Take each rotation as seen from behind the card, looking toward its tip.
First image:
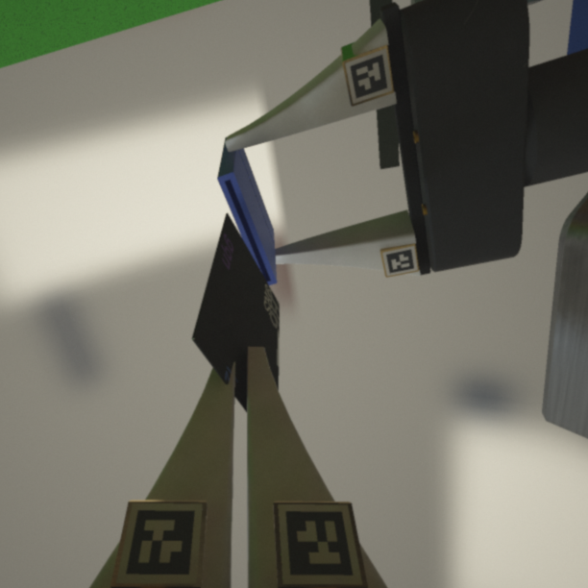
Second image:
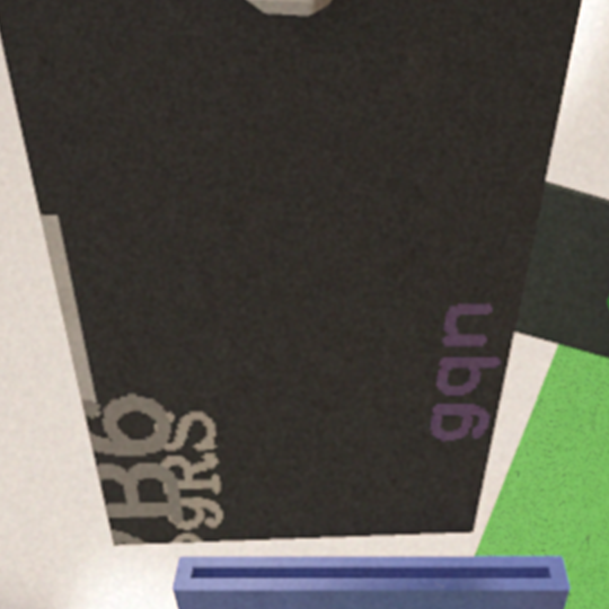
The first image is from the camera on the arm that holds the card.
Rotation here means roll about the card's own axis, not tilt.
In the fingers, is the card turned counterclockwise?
yes
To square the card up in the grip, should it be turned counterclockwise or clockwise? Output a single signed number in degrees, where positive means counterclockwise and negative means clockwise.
-29
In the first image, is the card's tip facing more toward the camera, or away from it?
away
